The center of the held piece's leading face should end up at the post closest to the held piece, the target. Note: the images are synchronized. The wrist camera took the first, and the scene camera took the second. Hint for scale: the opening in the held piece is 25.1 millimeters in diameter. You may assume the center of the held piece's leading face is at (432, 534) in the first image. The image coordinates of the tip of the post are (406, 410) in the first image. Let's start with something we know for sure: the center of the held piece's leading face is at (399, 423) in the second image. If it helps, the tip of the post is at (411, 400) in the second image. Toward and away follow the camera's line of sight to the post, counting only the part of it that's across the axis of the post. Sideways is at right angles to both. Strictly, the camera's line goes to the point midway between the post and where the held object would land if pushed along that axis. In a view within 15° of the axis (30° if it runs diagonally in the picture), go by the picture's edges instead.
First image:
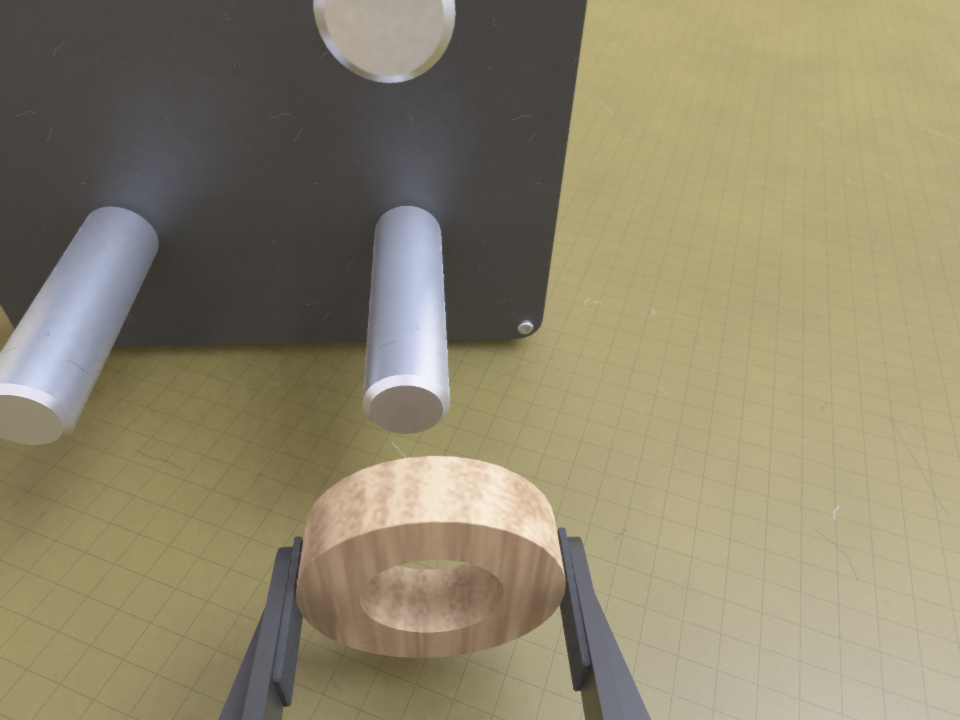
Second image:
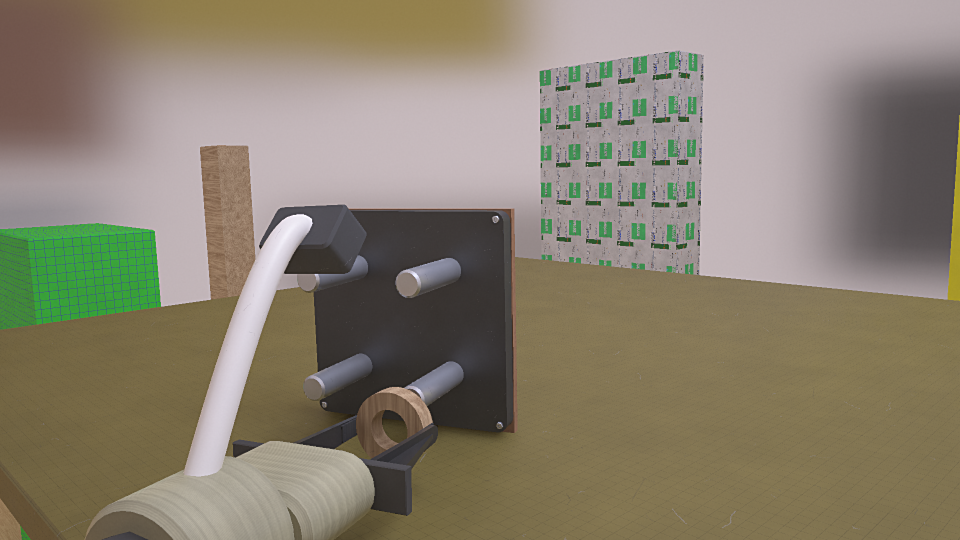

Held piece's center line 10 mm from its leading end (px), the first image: (432, 582)
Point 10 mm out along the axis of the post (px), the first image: (406, 448)
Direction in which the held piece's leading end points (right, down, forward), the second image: [0.38, -0.10, 0.92]
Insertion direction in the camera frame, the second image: [0.38, -0.14, 0.92]
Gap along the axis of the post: 25.1 mm
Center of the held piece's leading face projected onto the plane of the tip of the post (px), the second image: (418, 411)
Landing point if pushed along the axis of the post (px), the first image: (429, 431)
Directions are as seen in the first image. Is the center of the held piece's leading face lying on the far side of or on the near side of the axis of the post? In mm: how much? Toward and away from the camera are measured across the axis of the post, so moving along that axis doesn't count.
6.9 mm to the far side
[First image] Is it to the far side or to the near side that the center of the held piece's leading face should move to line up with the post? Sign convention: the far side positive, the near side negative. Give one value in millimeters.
-6.9
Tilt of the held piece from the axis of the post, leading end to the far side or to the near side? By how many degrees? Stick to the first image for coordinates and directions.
2° to the far side
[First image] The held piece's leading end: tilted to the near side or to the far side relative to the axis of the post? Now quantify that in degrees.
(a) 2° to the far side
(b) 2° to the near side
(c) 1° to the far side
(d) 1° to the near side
a
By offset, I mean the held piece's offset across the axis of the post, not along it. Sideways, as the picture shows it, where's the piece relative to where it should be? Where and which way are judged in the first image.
Too far right
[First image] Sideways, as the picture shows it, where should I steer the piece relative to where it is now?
Further left
